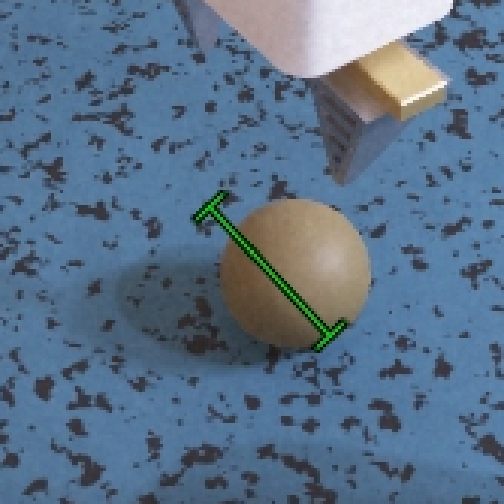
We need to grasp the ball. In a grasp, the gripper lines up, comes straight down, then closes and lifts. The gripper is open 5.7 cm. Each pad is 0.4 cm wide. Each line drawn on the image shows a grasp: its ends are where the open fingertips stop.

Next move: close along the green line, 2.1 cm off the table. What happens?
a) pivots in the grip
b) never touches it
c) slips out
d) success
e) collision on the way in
d
